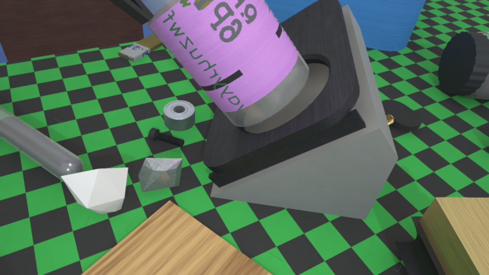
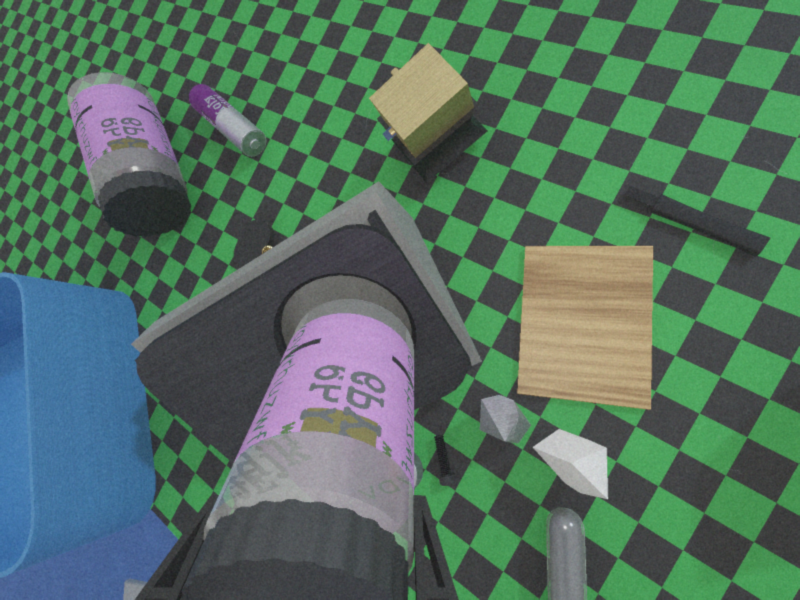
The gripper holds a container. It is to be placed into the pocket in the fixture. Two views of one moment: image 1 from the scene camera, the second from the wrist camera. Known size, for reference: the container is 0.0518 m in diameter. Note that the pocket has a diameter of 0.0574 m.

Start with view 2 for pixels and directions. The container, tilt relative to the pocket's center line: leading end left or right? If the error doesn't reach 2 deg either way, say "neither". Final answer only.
neither
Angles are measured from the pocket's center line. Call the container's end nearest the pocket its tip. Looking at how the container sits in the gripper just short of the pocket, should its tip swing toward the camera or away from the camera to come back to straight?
Its tip should swing 2° away from the camera.
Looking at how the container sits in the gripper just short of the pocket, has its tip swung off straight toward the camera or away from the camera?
Its tip has swung 2° toward the camera.
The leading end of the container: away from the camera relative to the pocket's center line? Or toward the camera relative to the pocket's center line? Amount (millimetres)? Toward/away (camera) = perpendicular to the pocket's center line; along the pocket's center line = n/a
away, 3.6 mm
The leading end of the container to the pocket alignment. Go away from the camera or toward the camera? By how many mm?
toward, 3.6 mm
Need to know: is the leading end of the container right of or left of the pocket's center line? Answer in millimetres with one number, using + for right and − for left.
4.6
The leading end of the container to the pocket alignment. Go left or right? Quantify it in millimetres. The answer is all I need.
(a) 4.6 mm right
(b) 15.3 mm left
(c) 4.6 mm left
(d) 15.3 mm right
c
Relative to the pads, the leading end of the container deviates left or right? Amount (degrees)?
right, 2 deg
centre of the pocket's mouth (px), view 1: (280, 91)
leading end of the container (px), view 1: (269, 95)
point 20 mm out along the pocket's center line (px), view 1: (259, 64)
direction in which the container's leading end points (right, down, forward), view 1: [0.59, 0.67, 0.45]
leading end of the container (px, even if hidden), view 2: (354, 348)
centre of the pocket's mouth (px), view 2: (345, 338)
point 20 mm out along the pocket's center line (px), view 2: (339, 367)
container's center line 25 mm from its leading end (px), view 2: (345, 388)
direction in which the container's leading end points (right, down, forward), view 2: [0.03, -0.49, 0.87]
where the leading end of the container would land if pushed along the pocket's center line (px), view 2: (354, 346)
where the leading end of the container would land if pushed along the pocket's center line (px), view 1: (271, 97)
